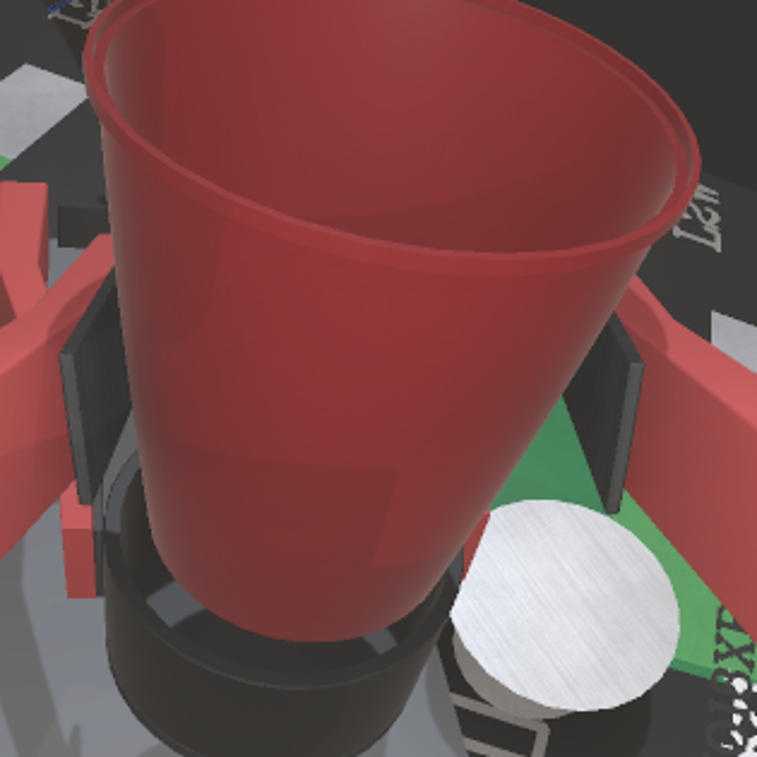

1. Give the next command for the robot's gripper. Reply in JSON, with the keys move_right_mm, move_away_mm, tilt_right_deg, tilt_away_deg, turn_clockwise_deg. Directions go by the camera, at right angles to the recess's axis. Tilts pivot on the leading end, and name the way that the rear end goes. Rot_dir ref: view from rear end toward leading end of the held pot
{"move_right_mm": -2.0, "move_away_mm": 1.6, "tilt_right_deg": 0, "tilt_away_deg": 0, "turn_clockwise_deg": 0}
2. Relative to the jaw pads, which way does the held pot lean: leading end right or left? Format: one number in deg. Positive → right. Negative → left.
-9
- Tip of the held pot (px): [301, 512]
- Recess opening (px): [286, 528]
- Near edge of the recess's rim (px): [255, 667]
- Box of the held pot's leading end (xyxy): [149, 404, 449, 641]
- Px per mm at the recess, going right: 5.4
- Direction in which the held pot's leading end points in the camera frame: [-0.16, 0.84, 0.52]
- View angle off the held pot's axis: 39°
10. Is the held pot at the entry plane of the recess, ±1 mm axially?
No
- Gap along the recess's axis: 7.8 mm
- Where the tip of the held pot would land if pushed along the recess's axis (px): [295, 537]
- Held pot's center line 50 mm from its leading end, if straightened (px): [349, 297]
